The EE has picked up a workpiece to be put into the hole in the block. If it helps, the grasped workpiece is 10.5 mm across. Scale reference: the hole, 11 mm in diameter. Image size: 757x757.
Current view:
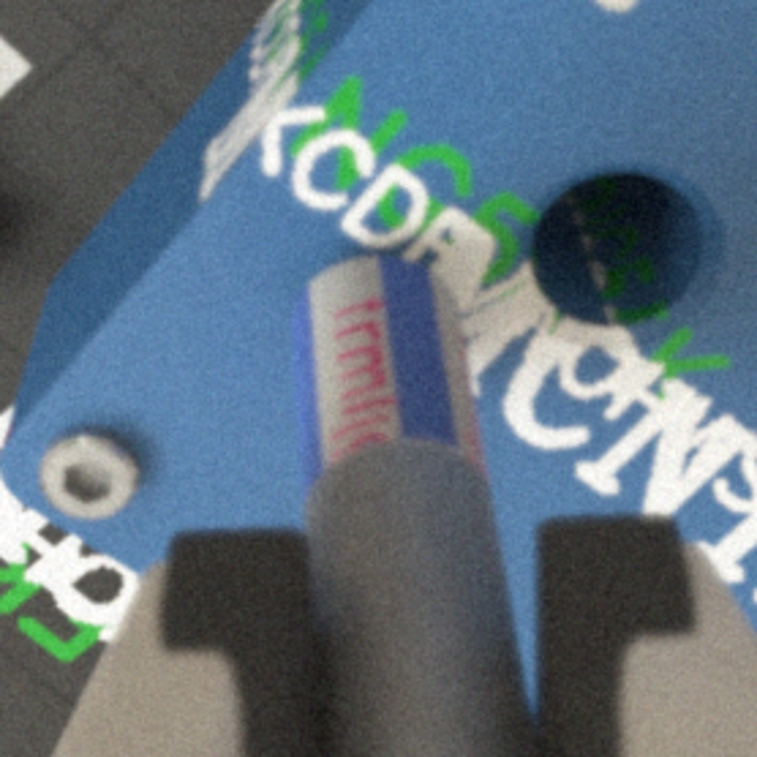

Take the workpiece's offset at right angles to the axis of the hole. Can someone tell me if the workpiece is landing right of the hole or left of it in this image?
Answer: It's landing left of it.
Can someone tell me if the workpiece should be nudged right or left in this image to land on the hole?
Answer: It should be nudged right.
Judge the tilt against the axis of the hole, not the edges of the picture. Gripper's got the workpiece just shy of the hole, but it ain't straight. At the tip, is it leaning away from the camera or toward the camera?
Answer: Toward
